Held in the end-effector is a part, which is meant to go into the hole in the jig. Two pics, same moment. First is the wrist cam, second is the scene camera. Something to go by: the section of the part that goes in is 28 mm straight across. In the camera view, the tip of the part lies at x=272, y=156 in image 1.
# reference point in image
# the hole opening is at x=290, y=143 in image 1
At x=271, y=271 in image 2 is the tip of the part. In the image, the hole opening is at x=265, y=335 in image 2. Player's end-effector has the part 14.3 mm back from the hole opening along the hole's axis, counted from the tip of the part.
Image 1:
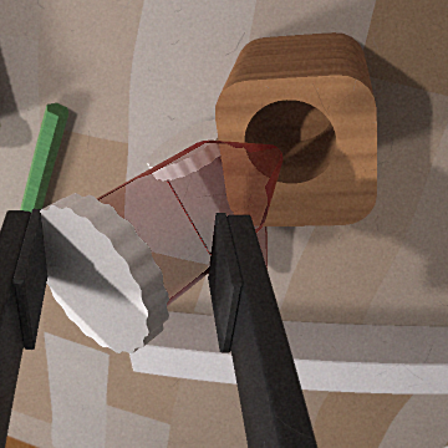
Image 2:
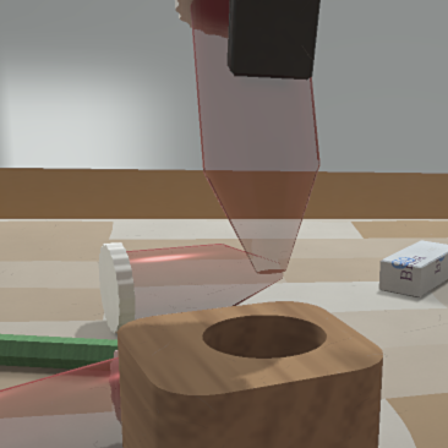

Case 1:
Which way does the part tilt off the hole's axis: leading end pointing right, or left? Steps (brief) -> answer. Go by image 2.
Leading end at x=271, y=271
30 mm back along its center line: x=260, y=149
If it were straight, that would be at x=272, y=144
The difference has a component of 12.1 px left
At about 4.32 px/mm, that's 12.1 / 4.32 = 2.8 mm
Its tail end leans asin(2.8 / 30) = 5° that way, so its leading end points right
So: Right
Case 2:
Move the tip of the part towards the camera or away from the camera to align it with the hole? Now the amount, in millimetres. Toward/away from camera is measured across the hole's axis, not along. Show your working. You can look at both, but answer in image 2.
Image 2: leading end at x=271, y=271, hole at x=265, y=335
Image 1: leading end at x=272, y=156, hole at x=290, y=143
Let g be the gap along the axis, d the offset away from image 2's camera, and s the offset to the right in image 2
s ≈ 1.3 mm
In image 2 it looks 15.1 mm out along the axis: 0.94 g + 0.35 d = 15.1
In image 1 it looks -4.5 mm across the axis (right is positive): -0.98 d + 0.19 s = -4.5
Solving: g = 14.3 mm, d = 4.8 mm
So: Towards, 4.8 mm
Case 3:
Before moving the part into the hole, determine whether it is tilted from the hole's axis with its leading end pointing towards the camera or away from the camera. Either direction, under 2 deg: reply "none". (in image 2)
Towards
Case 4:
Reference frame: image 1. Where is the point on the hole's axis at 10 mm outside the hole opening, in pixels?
x=288, y=158
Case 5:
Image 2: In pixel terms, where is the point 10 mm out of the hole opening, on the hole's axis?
x=265, y=295
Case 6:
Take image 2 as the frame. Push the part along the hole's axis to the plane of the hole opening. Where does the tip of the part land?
x=270, y=328
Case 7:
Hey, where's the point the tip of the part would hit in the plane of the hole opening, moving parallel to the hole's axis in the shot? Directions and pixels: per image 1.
x=276, y=134
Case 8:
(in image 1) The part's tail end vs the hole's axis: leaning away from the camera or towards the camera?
Away
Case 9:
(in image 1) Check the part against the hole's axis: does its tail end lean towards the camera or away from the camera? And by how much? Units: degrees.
Away, 2 deg
